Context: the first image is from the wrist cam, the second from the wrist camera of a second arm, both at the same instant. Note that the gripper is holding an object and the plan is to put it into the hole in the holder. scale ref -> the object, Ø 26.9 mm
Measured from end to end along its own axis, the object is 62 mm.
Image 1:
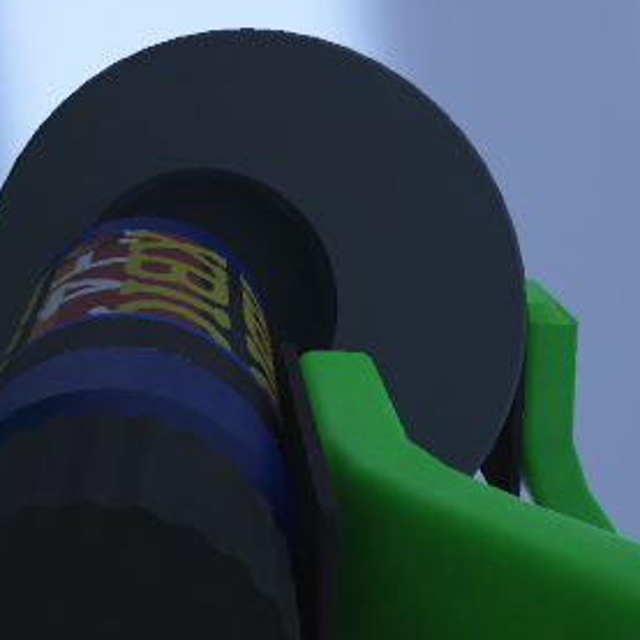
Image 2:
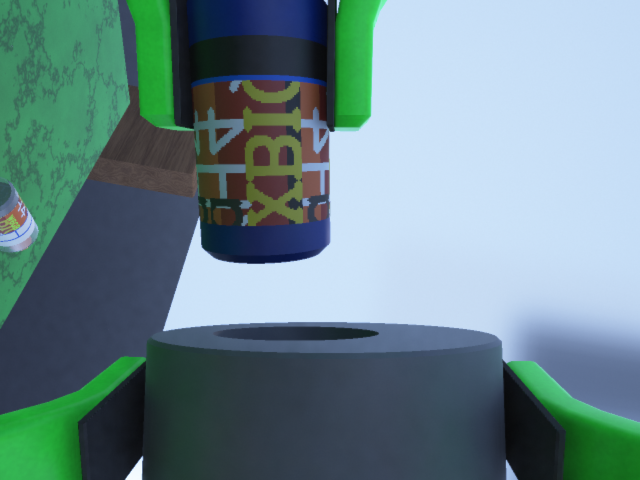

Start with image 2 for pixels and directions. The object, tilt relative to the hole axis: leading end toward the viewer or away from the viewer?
Away

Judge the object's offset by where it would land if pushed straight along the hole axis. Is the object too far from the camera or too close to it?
Too close to the camera, by 1.1 mm.

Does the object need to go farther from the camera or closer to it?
Farther from the camera, by 1.1 mm.

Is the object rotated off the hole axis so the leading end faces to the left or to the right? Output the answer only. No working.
Right

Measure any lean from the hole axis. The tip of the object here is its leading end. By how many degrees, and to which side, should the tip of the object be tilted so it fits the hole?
2° to the left

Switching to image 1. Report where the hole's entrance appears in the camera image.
(201, 302)

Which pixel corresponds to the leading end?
(147, 326)

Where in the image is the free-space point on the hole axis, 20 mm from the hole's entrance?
(202, 312)

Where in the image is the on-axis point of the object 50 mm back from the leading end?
(110, 581)

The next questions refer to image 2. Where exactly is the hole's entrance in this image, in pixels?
(296, 332)

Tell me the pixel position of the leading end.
(267, 252)

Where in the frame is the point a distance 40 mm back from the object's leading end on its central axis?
(259, 52)

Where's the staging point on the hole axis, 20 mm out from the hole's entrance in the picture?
(297, 238)

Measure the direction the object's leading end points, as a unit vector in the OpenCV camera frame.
[0.01, 0.98, 0.18]

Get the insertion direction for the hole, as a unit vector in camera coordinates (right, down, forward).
[0.00, 1.00, -0.10]

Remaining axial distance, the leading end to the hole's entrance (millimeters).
16.9 mm

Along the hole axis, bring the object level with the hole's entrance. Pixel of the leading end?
(265, 332)

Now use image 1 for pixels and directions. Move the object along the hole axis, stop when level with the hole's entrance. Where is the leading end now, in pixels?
(153, 315)

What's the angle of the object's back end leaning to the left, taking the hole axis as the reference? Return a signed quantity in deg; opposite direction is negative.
1

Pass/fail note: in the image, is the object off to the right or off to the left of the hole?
Off to the left

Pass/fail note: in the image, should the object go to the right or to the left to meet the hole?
To the right
